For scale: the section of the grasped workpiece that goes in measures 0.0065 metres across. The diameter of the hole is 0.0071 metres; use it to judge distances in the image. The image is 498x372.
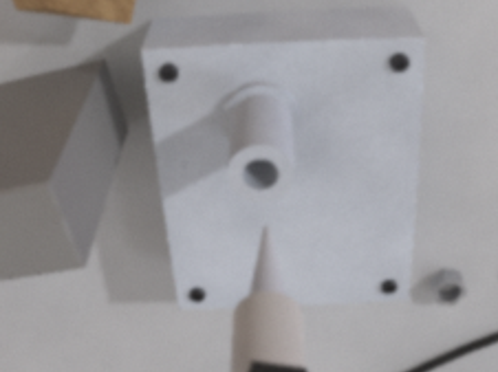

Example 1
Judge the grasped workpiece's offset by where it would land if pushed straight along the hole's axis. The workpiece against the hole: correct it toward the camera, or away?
away
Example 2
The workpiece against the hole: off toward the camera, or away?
toward the camera
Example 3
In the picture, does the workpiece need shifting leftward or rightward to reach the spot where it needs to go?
It needs shifting leftward.
